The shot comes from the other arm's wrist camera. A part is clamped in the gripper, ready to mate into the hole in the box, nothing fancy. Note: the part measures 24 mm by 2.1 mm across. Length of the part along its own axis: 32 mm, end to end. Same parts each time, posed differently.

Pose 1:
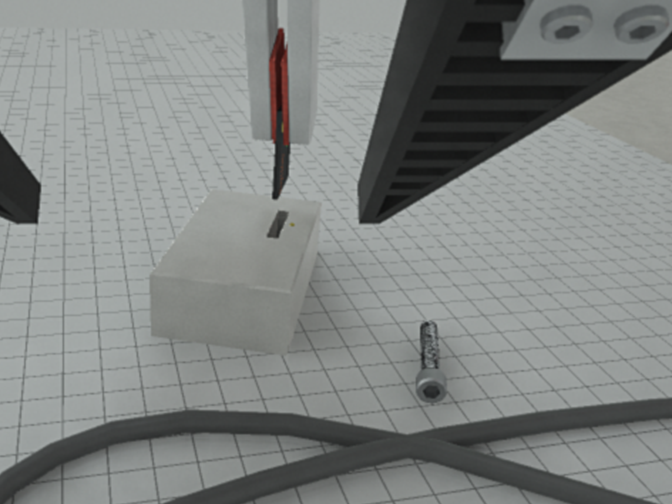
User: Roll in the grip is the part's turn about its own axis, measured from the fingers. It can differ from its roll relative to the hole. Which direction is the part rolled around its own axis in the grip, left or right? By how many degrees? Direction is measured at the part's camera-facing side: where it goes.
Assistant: 0°

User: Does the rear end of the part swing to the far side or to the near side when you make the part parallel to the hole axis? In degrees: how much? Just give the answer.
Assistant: 0°

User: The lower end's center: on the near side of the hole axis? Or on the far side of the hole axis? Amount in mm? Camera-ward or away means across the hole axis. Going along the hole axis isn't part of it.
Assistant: 0.0 mm
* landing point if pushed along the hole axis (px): (278, 223)

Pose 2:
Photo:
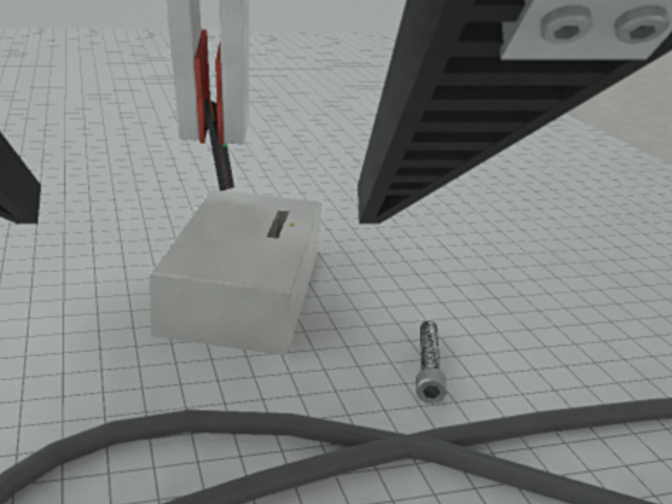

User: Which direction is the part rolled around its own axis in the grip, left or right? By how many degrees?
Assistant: 2° left

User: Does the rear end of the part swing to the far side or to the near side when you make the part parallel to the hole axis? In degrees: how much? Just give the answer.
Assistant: 20° to the near side

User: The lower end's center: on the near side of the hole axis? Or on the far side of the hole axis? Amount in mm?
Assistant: 1.1 mm to the near side
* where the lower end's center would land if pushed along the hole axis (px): (226, 222)

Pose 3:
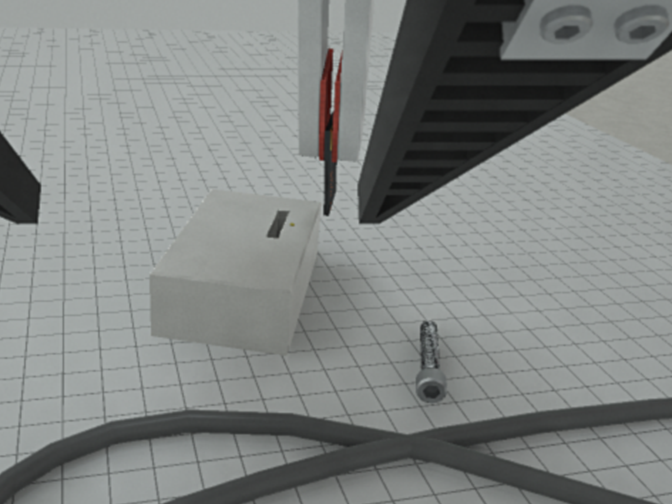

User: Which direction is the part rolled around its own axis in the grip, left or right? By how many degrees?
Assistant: 0°

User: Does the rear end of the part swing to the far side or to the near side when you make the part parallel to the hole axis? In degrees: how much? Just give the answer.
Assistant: 1° to the far side

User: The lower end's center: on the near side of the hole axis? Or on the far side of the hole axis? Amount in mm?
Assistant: 3.9 mm to the far side
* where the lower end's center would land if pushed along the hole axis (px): (328, 223)

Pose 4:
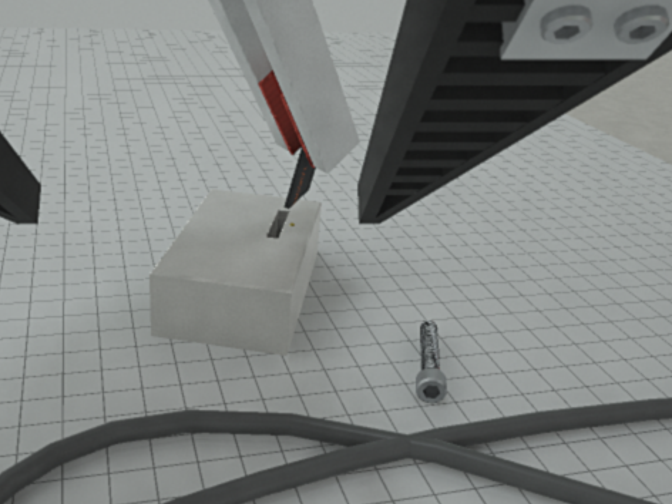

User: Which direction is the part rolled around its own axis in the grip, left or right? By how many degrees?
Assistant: 27° right

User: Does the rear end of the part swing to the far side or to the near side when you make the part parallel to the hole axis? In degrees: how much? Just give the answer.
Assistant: 2° to the far side

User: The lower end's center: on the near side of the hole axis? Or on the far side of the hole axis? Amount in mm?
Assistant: 2.9 mm to the far side
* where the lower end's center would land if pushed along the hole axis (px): (295, 221)

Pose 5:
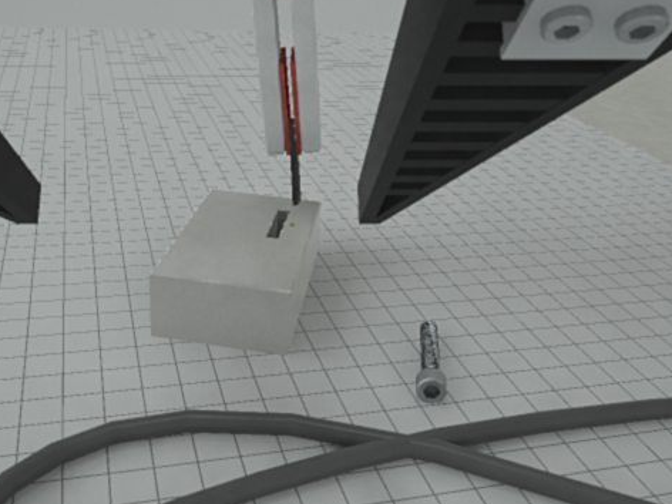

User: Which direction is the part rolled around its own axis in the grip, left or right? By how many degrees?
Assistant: 0°

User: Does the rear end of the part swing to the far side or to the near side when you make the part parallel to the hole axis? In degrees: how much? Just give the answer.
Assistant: 18° to the near side

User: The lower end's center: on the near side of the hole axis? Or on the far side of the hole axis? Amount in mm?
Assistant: 11.6 mm to the far side
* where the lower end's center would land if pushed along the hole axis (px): (296, 212)

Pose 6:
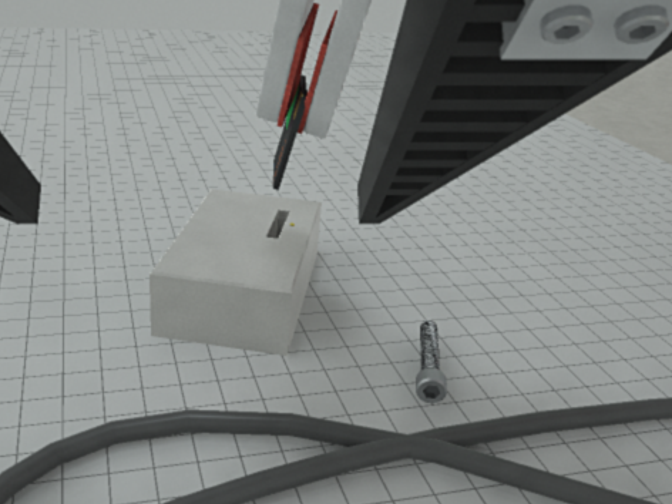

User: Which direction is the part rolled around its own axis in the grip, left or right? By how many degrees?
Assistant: 10° right

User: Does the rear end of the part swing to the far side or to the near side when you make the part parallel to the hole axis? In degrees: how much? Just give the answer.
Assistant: 3° to the far side

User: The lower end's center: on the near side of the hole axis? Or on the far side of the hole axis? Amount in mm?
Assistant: 19.1 mm to the near side
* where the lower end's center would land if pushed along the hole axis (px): (271, 244)

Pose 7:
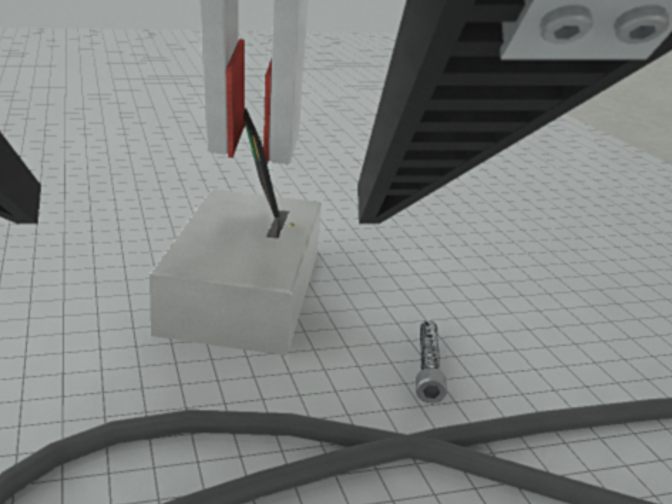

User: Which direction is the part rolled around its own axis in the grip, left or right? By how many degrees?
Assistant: 26° right

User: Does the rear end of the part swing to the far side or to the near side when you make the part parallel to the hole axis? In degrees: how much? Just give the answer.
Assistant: 16° to the far side

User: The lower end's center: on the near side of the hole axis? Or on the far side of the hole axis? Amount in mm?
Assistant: 4.0 mm to the near side
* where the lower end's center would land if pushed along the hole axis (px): (268, 227)
